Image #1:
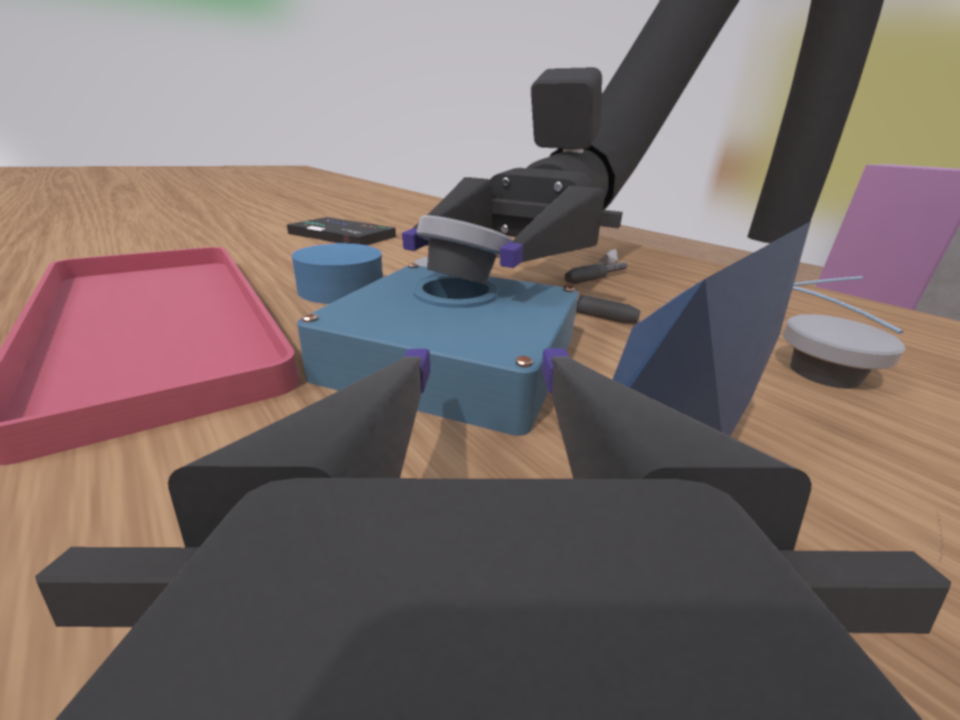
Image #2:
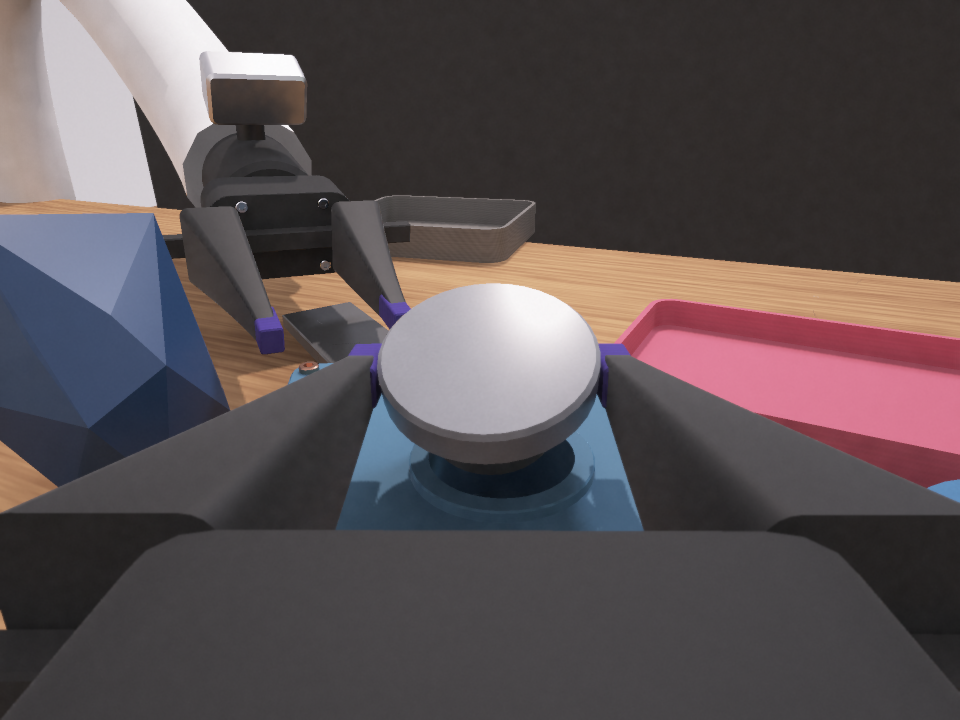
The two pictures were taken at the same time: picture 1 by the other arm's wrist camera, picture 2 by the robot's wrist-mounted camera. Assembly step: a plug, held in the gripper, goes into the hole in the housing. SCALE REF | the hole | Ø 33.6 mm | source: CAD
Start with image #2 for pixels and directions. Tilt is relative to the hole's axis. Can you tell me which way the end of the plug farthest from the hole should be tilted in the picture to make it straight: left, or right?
Right

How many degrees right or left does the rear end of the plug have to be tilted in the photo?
1.9° right.

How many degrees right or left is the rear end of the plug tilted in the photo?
1.9° left.

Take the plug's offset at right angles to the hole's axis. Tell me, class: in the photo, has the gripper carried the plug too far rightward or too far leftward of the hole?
It has carried it too far leftward.

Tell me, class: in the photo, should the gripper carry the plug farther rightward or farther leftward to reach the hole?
It should carry it farther rightward.

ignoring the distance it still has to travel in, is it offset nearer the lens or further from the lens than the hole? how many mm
further from the lens, 3.2 mm

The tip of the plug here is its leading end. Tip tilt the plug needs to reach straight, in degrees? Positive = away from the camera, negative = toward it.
-20.9°
